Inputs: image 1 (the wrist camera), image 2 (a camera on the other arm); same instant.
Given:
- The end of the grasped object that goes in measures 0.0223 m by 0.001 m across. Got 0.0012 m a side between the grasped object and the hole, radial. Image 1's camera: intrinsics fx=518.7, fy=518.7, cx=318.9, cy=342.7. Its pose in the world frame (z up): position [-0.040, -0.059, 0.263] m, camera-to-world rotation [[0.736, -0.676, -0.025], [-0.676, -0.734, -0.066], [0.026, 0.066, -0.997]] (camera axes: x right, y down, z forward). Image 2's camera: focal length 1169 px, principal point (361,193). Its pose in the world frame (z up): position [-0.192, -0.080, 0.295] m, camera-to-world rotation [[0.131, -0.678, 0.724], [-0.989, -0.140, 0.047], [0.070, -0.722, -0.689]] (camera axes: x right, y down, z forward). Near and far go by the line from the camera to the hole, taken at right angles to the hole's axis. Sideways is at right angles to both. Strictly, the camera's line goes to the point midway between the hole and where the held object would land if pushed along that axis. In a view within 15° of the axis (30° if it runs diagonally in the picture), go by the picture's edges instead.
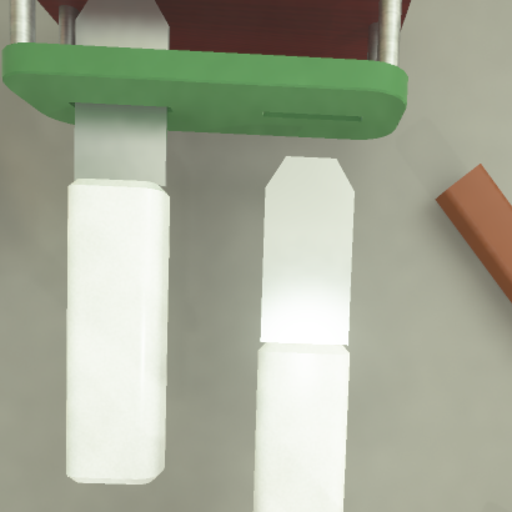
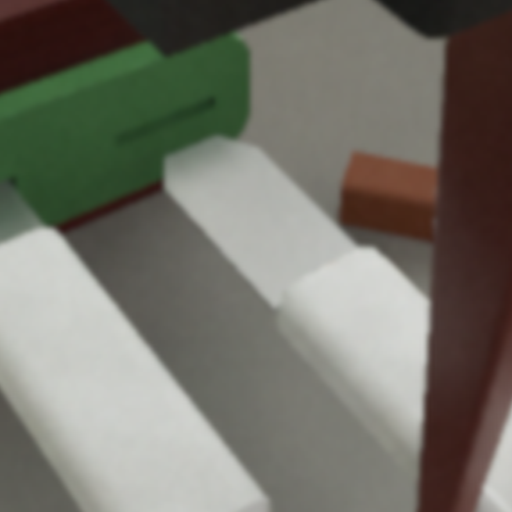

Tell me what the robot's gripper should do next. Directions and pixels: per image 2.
It's lined up and straight, so slide it straight in.
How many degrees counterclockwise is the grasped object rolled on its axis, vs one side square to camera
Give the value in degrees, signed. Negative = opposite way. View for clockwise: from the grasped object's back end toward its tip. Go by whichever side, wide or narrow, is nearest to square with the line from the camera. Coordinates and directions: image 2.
-30
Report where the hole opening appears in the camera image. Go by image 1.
(312,116)
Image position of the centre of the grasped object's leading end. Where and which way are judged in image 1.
(311,157)
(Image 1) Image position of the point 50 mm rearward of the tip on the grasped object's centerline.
(303,357)
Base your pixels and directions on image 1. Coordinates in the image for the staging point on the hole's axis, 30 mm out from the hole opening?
(308,238)
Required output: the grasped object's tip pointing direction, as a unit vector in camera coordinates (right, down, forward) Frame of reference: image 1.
[0.04, -1.00, -0.07]
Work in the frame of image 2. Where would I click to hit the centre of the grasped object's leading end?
(191,147)
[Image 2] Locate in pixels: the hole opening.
(166,121)
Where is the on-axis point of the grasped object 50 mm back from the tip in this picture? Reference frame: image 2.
(333,296)
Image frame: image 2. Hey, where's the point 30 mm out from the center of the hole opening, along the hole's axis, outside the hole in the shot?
(244,202)
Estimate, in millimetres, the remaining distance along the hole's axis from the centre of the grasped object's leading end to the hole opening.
10 mm
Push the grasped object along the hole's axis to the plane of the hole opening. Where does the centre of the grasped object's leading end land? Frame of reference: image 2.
(166,121)
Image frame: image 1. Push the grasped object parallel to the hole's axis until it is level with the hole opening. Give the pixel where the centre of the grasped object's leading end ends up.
(312,116)
